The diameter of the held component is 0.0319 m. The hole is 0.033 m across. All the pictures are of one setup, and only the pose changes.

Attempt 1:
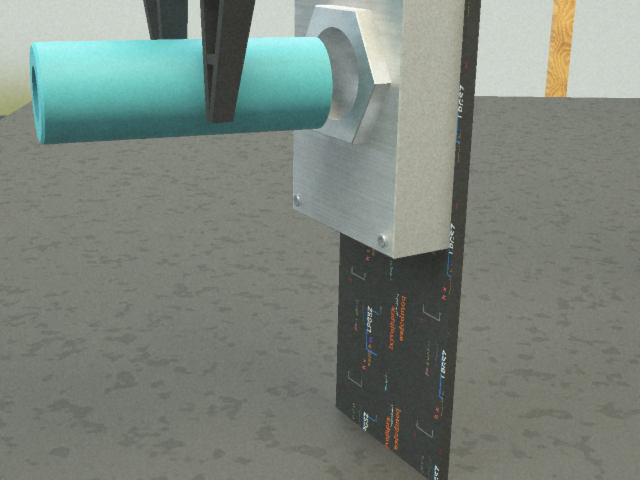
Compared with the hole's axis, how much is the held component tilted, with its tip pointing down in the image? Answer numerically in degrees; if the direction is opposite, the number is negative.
2
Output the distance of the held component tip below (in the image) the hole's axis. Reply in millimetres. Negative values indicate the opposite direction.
2.8
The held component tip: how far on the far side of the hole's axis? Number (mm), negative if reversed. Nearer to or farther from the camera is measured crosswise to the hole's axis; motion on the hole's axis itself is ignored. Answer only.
-4.0
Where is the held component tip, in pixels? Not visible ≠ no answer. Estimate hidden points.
[315, 83]
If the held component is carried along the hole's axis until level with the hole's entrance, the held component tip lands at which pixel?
[339, 81]

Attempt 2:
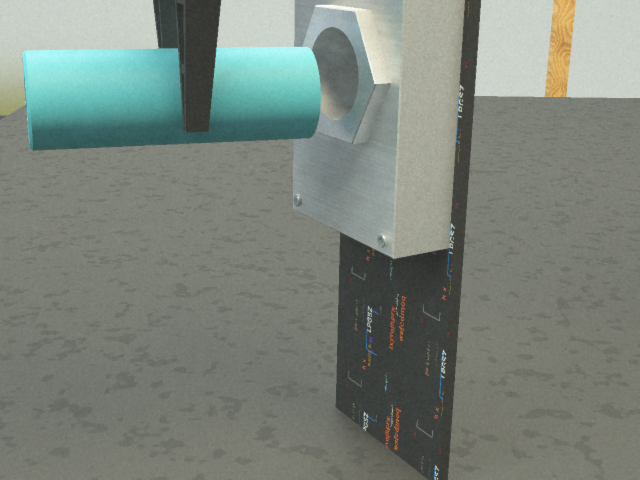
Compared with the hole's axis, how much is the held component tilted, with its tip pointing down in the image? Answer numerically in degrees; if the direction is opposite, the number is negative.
3
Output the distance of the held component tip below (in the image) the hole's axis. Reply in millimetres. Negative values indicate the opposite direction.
5.9
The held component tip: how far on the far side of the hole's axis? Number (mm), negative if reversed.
-1.7
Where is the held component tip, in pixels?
[306, 92]
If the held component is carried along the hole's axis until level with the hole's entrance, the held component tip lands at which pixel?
[336, 90]

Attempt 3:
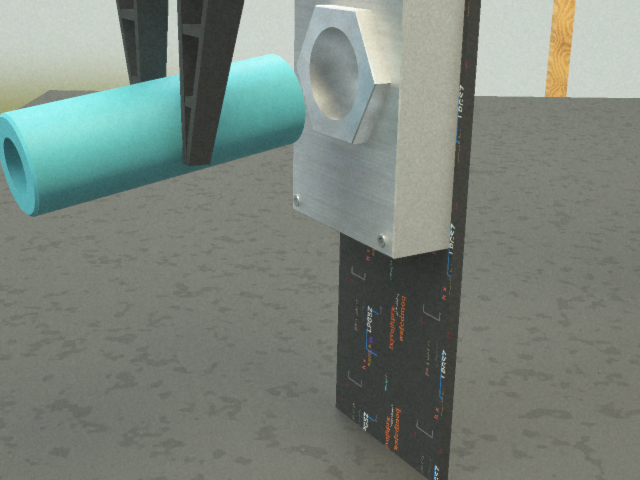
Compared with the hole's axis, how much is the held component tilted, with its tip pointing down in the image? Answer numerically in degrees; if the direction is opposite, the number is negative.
-8
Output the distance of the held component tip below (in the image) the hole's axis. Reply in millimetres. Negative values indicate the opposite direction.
7.6
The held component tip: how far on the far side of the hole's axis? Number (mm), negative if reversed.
1.4
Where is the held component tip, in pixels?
[279, 99]
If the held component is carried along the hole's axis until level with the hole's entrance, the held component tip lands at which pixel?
[332, 95]

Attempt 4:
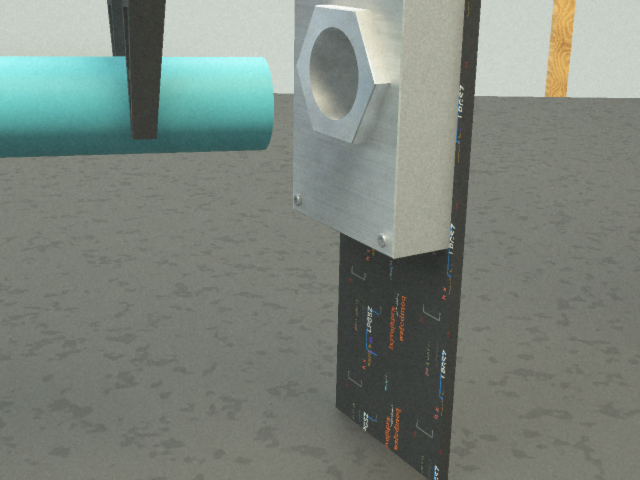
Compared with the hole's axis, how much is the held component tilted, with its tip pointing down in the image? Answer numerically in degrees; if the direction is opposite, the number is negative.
4
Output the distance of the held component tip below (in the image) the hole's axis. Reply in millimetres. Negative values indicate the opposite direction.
8.5
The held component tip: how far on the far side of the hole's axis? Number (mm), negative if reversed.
0.8
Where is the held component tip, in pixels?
[262, 103]
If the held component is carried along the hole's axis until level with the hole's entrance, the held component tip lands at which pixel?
[333, 97]

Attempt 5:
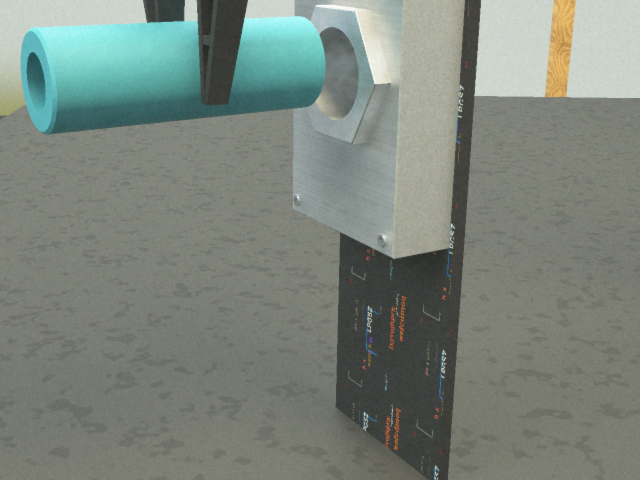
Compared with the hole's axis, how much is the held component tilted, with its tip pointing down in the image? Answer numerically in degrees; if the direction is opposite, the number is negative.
-1
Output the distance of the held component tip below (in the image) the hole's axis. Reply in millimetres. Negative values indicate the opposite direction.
-4.8
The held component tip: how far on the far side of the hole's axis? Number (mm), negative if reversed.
3.4
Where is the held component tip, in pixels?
[300, 62]
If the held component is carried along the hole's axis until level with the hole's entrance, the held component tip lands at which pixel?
[327, 60]

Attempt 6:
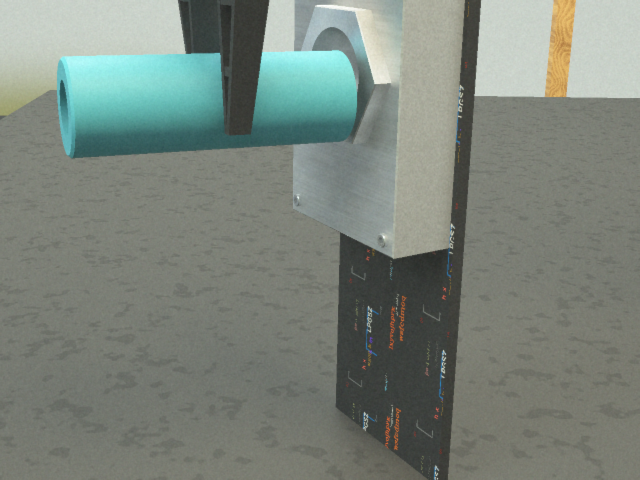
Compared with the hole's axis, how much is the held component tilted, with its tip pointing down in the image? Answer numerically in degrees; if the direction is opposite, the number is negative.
2
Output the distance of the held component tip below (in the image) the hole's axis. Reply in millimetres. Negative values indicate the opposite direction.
8.0
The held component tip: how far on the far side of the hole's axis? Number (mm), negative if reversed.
-6.4
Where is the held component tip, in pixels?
[338, 96]
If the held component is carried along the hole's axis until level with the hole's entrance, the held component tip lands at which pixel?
[344, 96]

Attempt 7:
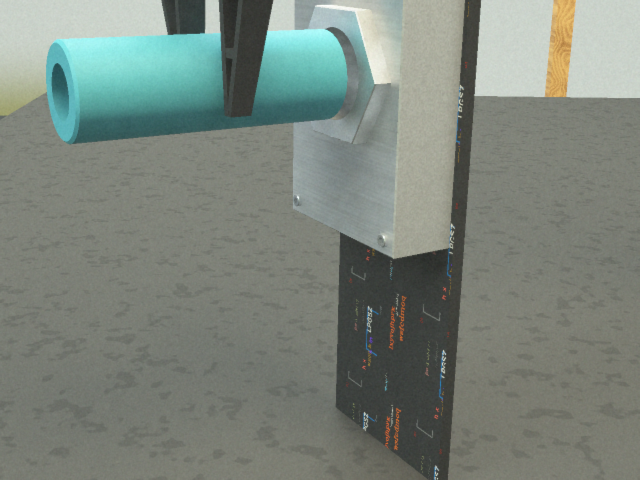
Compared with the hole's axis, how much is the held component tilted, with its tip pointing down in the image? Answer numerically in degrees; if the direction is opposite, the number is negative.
0
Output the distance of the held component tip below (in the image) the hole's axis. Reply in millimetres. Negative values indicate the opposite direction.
0.0
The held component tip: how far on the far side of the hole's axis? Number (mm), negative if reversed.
0.0
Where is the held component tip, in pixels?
[322, 74]
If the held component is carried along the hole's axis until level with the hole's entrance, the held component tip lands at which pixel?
[333, 74]

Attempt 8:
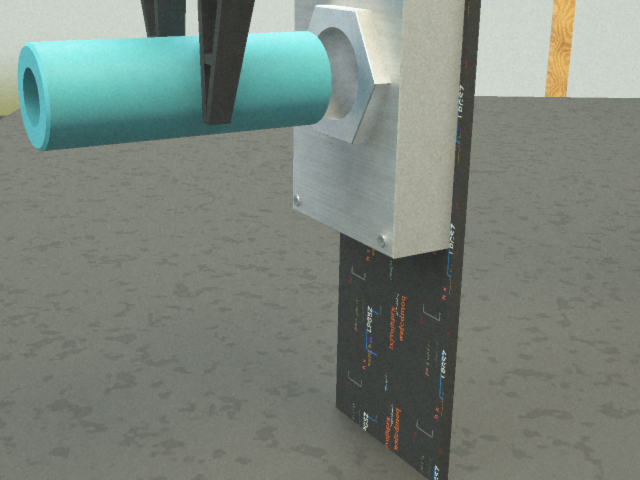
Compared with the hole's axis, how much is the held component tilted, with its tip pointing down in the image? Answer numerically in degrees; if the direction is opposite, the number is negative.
0
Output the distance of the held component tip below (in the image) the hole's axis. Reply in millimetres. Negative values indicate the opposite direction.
0.9
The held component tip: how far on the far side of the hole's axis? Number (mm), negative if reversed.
-6.5
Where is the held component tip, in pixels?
[307, 78]
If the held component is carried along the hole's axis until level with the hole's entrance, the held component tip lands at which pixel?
[342, 76]
